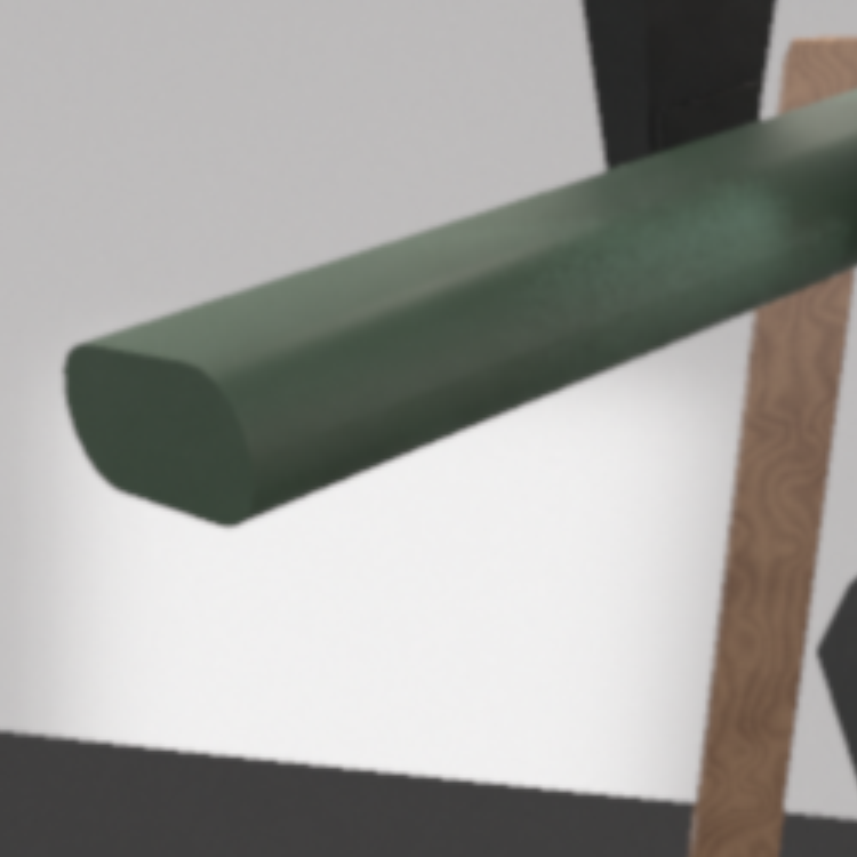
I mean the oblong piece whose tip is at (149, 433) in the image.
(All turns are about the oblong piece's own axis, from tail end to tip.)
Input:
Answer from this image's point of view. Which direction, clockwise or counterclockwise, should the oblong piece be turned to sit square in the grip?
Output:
clockwise
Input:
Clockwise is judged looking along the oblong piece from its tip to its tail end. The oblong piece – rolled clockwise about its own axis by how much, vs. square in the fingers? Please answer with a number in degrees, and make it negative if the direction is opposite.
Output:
-8
